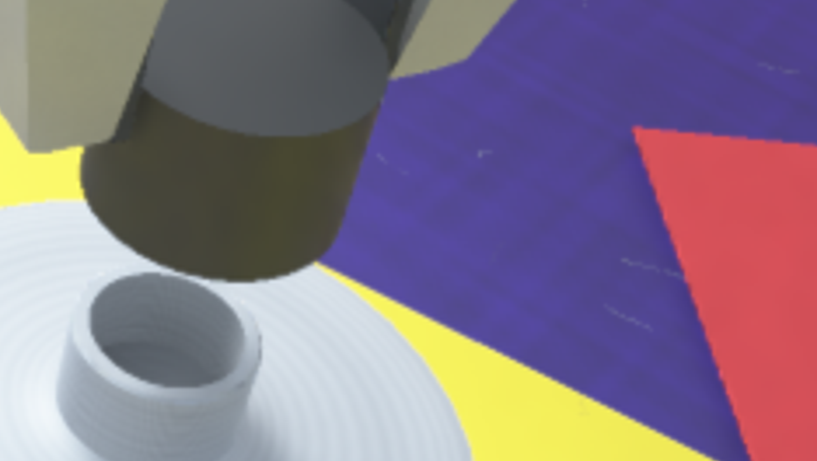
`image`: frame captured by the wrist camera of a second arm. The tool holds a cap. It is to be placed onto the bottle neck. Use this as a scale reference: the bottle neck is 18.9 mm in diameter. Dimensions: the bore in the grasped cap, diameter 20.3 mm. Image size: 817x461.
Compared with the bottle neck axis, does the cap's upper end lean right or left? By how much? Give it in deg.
0 degrees
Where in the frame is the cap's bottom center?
[209, 190]
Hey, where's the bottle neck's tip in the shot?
[166, 328]
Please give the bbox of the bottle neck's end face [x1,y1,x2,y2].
[71, 260, 263, 402]
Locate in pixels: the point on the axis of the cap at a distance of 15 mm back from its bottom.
[242, 65]
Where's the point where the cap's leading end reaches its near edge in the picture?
[186, 277]
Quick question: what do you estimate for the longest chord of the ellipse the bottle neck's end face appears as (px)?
196 px
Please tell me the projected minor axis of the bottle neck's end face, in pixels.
134 px
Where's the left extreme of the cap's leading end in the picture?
[81, 156]
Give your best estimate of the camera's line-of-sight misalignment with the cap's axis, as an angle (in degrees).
49 degrees
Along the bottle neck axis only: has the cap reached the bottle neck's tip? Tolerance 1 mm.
no
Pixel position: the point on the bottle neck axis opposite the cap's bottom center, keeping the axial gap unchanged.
[203, 190]
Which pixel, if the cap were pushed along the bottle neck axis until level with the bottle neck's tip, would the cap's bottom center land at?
[172, 329]
